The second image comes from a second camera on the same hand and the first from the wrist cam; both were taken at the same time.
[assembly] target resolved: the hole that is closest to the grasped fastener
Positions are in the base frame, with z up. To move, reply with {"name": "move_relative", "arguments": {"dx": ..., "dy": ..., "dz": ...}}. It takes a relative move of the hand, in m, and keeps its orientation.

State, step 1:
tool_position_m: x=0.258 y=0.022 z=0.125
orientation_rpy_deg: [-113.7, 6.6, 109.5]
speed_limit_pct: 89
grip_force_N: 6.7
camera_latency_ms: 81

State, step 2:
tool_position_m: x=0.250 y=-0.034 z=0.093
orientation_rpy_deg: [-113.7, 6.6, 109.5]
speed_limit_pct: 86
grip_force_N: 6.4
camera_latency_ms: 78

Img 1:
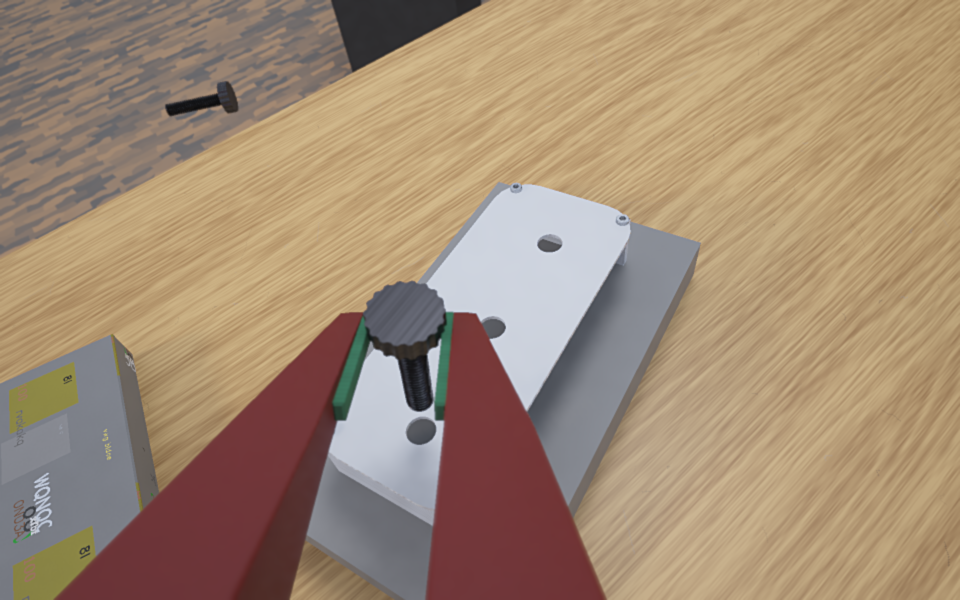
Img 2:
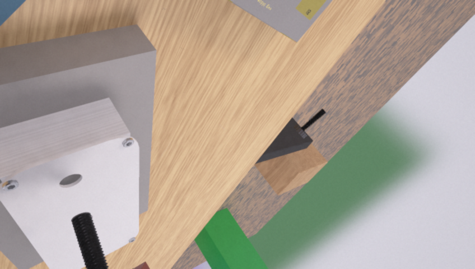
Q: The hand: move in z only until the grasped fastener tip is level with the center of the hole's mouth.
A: {"name": "move_relative", "arguments": {"dx": 0.000, "dy": 0.000, "dz": -0.017}}
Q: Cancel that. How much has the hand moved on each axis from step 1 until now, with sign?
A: x=-0.008 y=-0.056 z=-0.032
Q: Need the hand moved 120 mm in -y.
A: {"name": "move_relative", "arguments": {"dx": 0.000, "dy": -0.120, "dz": 0.000}}
